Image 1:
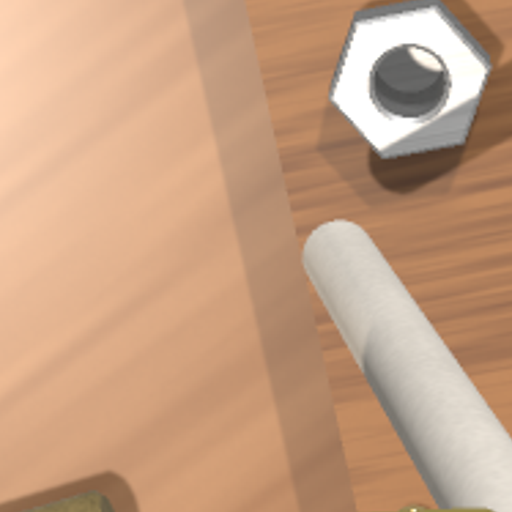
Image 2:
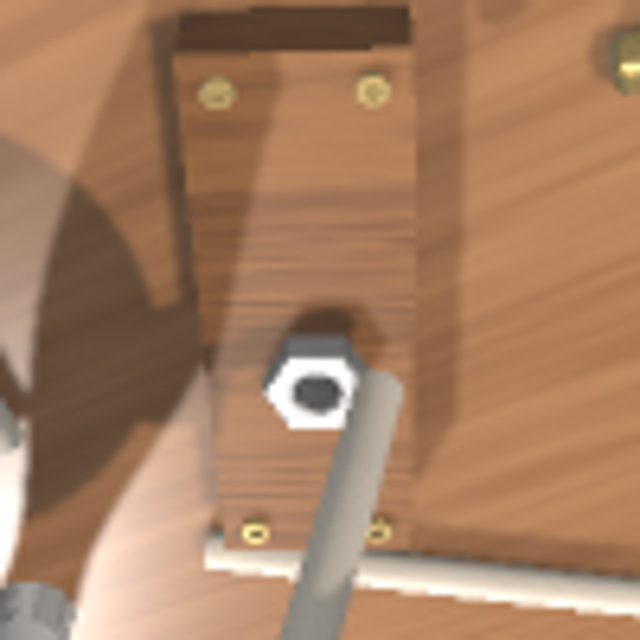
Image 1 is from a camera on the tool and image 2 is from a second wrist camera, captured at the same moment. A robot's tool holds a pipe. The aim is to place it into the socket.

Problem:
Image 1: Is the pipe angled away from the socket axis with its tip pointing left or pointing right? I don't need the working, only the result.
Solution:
left

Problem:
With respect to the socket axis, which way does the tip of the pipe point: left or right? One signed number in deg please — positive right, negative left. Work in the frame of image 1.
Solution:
-10

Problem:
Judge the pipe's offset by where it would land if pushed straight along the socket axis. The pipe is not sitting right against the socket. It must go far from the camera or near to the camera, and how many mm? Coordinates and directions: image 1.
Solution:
Near to the camera, by 13.6 mm.

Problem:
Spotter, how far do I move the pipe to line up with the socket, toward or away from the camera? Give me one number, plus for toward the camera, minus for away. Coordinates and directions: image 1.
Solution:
+13.6 mm

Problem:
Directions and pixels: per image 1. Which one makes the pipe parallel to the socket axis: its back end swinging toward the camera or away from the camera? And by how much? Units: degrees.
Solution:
away, 4°

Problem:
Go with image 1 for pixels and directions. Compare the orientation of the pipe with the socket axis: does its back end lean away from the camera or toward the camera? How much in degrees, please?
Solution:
toward, 4°

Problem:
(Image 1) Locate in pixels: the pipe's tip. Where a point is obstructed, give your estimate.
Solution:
[338, 255]

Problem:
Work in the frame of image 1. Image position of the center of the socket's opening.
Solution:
[409, 84]

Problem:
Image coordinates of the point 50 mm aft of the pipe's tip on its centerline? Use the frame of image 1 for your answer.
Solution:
[440, 417]

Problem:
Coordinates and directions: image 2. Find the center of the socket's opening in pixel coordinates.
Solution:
[317, 394]

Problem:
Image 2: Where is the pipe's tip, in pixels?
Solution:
[378, 389]

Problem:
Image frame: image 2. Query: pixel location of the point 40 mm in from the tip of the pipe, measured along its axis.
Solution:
[317, 612]

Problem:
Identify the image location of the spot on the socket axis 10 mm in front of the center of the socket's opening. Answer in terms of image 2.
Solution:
[315, 439]

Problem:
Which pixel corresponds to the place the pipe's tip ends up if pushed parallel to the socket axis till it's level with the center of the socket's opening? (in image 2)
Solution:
[377, 330]

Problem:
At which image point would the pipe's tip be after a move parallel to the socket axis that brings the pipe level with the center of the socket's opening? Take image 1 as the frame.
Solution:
[342, 215]

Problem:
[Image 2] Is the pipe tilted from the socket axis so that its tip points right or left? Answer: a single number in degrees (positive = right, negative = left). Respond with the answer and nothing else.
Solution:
11

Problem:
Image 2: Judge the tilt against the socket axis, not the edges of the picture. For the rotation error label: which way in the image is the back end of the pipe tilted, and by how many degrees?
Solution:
Left, 11°
